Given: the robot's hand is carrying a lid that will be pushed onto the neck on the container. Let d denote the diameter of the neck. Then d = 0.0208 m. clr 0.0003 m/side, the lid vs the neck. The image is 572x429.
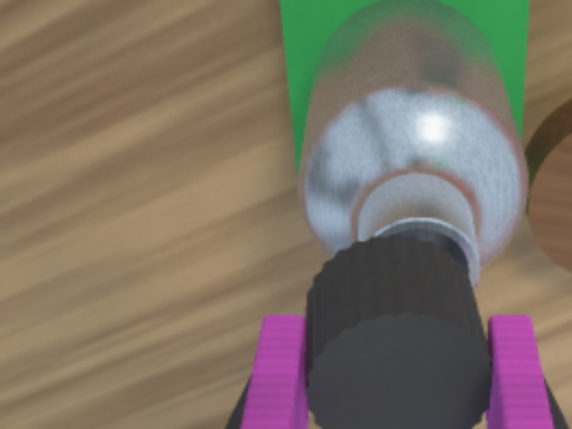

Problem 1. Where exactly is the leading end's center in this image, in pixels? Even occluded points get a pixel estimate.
(390, 308)

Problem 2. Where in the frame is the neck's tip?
(418, 273)

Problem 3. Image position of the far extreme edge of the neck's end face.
(420, 321)

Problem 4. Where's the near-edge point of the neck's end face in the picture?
(417, 220)

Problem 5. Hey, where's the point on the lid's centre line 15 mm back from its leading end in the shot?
(397, 366)

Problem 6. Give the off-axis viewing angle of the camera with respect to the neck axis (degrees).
32

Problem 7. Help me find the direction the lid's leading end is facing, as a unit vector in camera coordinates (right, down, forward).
[-0.08, -0.60, 0.79]

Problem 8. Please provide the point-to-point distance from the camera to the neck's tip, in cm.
15.7 cm

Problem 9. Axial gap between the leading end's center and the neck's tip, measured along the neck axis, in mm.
11.7 mm

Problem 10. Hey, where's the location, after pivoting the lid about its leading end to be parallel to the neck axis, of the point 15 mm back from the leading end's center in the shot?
(391, 365)

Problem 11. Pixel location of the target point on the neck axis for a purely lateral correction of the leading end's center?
(421, 311)

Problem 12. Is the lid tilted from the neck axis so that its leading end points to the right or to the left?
left
